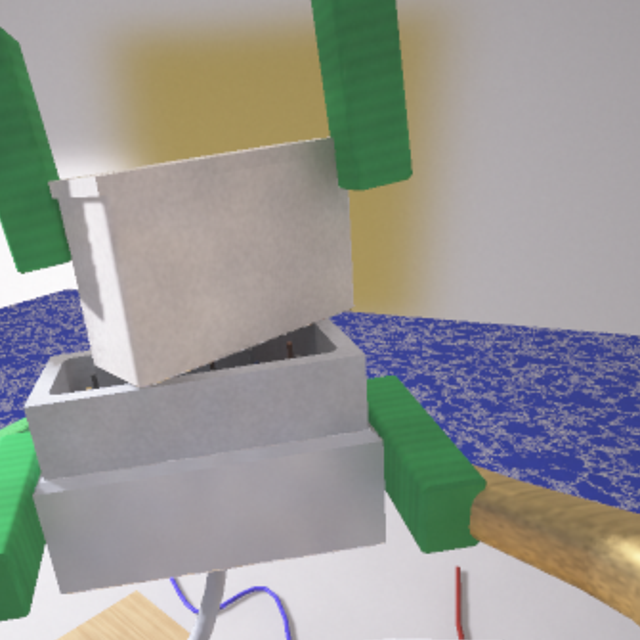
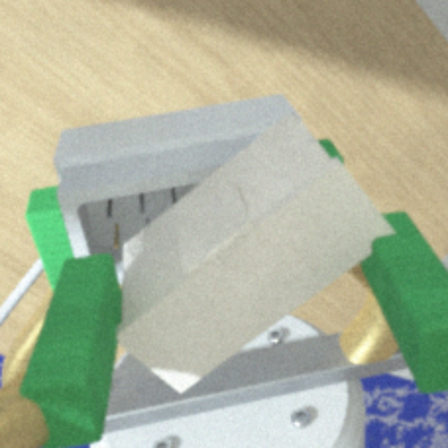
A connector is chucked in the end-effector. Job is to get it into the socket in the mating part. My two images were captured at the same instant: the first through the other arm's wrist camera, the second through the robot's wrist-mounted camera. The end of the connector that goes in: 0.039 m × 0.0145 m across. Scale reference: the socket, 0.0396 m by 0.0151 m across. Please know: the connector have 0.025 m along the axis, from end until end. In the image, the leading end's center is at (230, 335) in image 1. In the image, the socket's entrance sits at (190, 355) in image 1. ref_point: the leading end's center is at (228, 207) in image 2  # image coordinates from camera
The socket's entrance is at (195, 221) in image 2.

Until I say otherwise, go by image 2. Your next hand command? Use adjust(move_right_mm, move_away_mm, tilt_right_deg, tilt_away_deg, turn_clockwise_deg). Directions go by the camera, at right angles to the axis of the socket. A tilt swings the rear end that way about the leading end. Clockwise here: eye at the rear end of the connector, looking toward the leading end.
adjust(-6.5, 1.7, 0, 0, 31)
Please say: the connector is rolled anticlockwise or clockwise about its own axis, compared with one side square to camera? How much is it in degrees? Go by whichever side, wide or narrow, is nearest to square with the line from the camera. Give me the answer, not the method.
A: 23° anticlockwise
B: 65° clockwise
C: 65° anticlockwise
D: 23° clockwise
A
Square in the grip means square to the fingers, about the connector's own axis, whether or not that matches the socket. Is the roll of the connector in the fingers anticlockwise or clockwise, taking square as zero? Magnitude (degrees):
31° anticlockwise
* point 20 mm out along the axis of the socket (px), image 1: (169, 214)
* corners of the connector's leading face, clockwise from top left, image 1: (91, 365), (293, 296), (358, 307), (141, 390)
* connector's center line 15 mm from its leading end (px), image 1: (217, 232)
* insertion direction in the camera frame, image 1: [0.14, 0.92, 0.36]
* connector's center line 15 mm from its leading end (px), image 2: (242, 250)
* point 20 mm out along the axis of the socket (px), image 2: (208, 283)
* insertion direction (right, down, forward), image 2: [-0.17, -0.46, 0.87]
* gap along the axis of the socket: 1.4 mm
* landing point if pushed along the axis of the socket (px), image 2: (227, 204)
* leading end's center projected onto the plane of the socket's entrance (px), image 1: (231, 343)
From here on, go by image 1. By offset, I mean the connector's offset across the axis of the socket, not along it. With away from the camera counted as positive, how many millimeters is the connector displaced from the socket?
2.5 mm
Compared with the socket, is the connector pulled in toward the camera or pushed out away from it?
Pushed out
